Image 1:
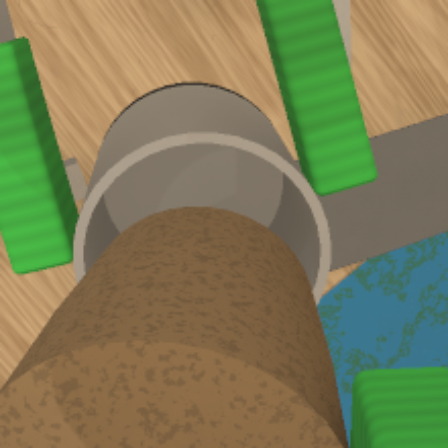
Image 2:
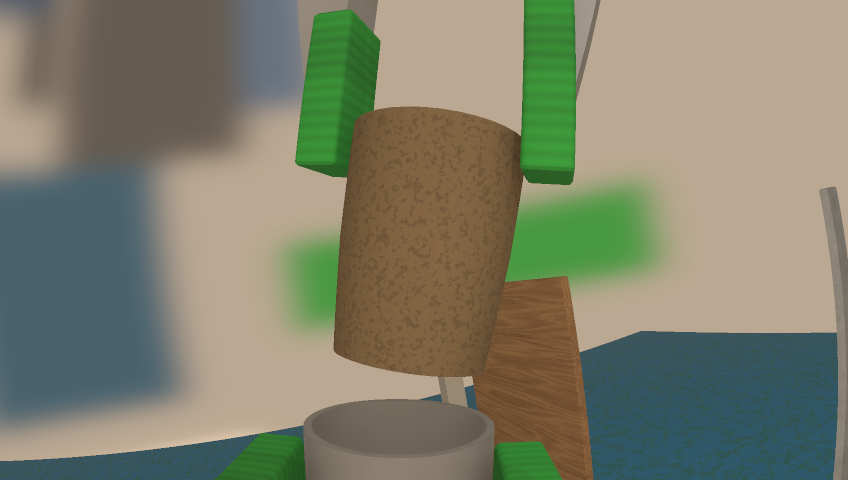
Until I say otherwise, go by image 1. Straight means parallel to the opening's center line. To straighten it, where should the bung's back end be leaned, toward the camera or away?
It should be leaned toward the camera.
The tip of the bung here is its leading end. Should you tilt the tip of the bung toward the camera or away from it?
away
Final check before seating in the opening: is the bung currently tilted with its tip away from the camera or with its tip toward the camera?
It is tilted with its tip 2° toward the camera.
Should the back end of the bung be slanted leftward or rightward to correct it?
It should be slanted rightward.
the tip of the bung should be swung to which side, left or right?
left
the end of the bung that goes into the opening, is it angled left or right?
right
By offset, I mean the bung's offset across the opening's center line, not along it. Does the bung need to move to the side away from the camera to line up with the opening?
No
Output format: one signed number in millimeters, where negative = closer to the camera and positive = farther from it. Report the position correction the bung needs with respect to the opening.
-2.8
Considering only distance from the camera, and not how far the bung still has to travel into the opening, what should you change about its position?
Move it closer to the camera
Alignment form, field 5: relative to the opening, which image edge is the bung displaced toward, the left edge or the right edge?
Left edge
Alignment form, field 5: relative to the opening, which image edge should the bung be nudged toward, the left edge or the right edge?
Right edge
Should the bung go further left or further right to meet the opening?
right
